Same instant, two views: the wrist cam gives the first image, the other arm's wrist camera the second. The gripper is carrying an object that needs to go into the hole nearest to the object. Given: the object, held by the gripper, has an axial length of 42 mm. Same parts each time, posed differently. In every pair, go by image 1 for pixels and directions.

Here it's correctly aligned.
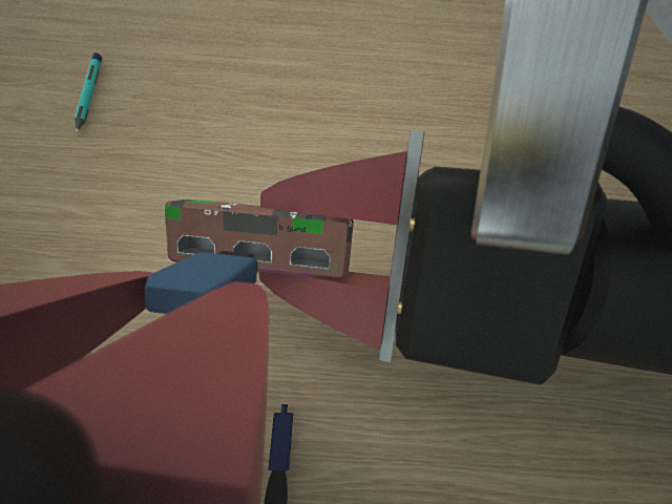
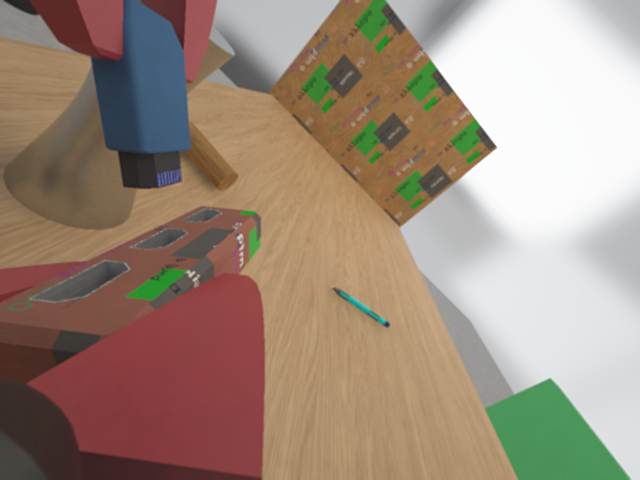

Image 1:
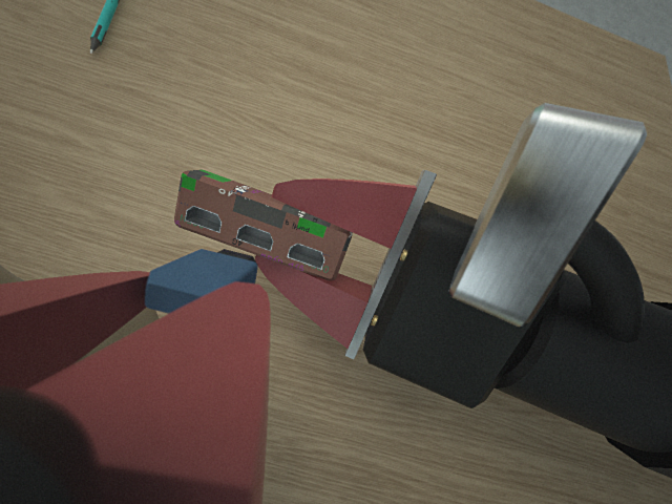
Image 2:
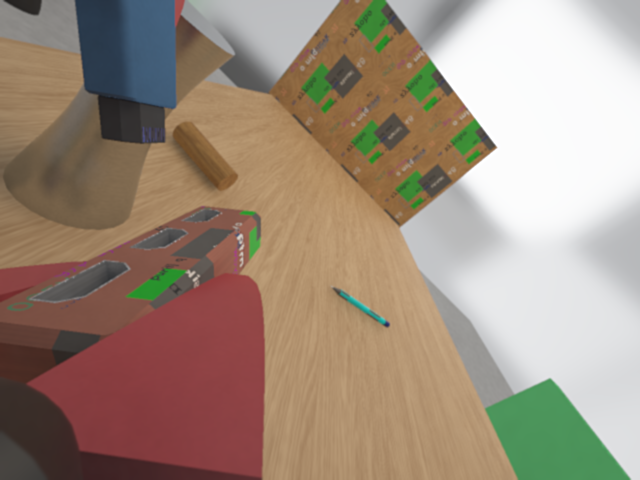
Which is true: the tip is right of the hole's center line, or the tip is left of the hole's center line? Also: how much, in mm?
right, 2.5 mm
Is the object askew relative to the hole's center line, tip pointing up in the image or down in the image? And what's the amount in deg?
down, 4°
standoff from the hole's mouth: 28.8 mm

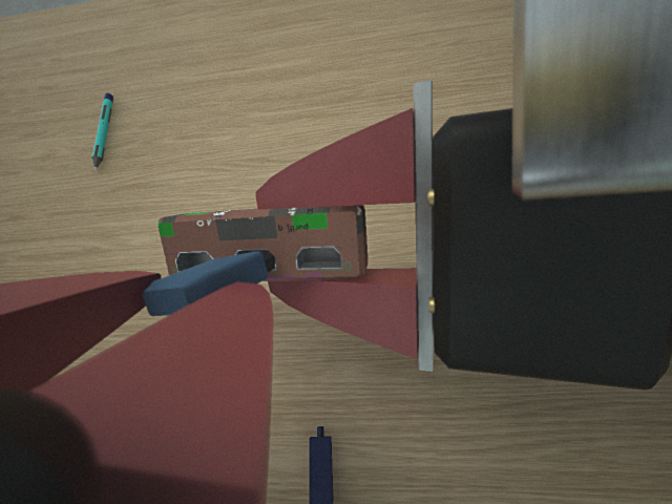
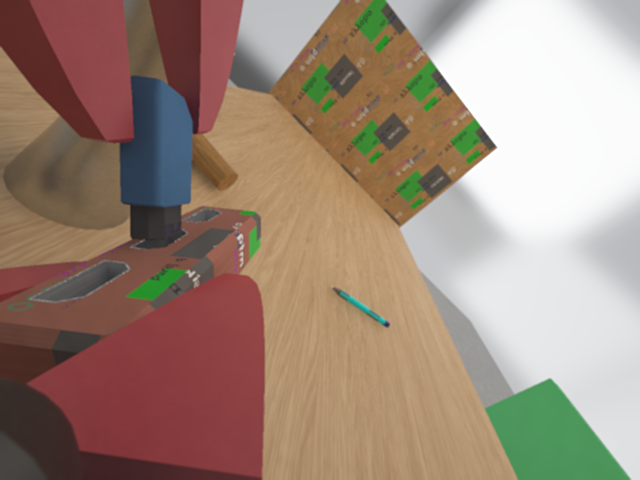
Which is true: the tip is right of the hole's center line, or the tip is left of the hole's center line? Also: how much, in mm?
right, 1.7 mm
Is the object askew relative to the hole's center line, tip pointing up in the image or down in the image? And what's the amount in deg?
up, 1°
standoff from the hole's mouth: 1.7 mm
